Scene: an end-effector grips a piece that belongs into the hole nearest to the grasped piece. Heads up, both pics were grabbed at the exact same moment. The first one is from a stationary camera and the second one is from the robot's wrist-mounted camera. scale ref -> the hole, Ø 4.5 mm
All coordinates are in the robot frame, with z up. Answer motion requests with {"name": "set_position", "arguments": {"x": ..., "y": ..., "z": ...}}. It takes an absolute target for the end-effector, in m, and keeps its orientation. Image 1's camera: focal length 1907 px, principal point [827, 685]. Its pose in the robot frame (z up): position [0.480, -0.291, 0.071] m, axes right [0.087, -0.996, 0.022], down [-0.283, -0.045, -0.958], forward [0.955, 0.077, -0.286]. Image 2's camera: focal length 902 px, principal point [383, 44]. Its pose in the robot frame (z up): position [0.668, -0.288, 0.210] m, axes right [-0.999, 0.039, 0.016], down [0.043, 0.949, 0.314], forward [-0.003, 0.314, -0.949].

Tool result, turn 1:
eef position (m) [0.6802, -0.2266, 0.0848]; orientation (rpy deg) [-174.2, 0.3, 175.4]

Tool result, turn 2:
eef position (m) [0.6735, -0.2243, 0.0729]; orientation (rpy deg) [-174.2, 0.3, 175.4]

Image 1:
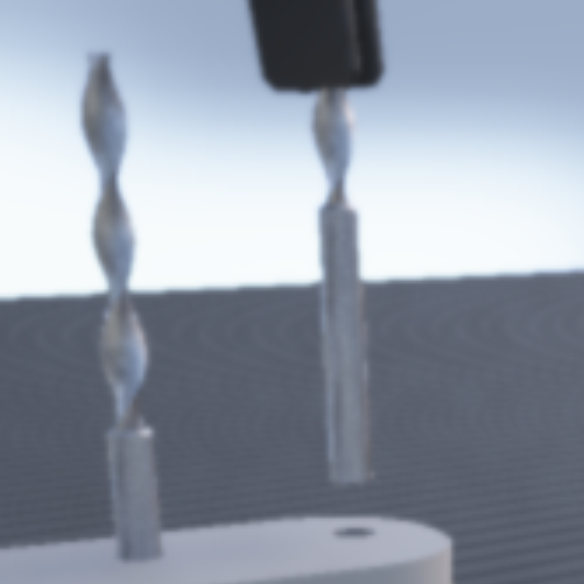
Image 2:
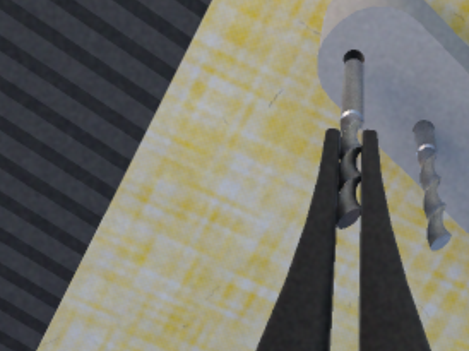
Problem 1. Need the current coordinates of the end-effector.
[0.6735, -0.2243, 0.0729]
